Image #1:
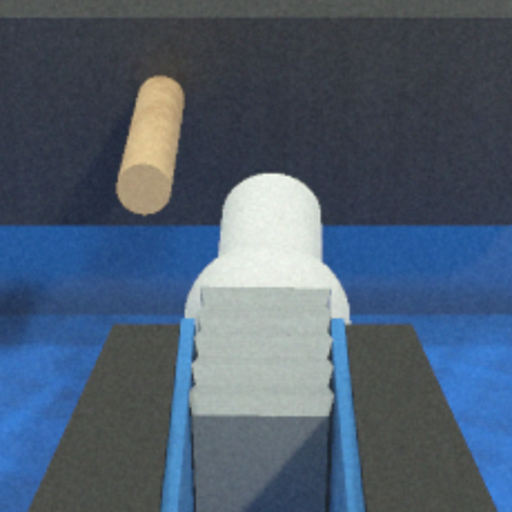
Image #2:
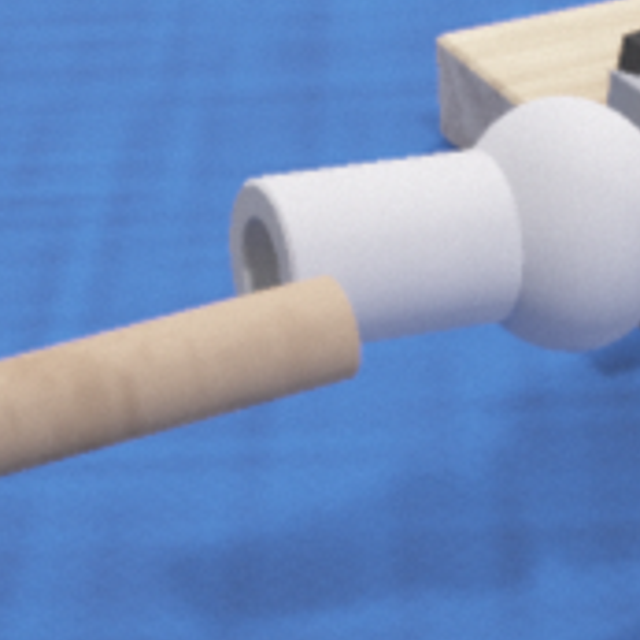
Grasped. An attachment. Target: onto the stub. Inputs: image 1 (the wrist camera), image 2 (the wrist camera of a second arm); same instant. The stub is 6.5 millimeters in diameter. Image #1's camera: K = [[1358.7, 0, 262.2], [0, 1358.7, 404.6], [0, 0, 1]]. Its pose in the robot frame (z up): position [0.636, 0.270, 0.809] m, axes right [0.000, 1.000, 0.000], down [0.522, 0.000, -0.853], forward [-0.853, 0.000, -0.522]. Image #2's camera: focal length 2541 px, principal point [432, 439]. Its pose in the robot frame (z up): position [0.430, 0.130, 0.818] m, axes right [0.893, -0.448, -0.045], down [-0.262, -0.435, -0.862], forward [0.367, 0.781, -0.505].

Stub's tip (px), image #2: [337, 327]
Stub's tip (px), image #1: [143, 189]
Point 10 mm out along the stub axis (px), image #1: [137, 223]
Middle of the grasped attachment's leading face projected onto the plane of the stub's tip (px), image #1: [271, 212]

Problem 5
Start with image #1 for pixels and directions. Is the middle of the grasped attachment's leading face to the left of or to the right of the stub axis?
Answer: Right

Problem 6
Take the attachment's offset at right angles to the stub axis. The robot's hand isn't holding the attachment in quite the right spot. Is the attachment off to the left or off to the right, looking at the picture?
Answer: It's off to the right.
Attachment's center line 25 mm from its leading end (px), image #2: [593, 221]

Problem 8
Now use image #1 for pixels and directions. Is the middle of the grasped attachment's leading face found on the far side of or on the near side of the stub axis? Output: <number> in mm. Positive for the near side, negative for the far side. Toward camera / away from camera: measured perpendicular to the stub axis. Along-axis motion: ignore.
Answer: -1.4

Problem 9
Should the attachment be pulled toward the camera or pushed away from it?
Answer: pulled
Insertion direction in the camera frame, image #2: [-0.89, 0.26, -0.37]
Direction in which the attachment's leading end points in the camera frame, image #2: [-0.90, 0.16, -0.40]
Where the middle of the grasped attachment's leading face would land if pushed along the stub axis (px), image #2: [243, 273]

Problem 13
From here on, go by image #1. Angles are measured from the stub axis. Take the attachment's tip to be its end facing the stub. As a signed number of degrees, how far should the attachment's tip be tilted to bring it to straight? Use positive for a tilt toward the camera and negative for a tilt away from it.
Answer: -6°

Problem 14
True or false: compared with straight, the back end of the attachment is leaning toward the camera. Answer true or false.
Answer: false
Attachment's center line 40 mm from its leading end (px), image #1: [263, 422]
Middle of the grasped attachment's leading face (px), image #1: [271, 216]
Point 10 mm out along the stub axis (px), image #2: [484, 287]
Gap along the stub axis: 1.2 mm
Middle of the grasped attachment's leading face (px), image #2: [260, 268]
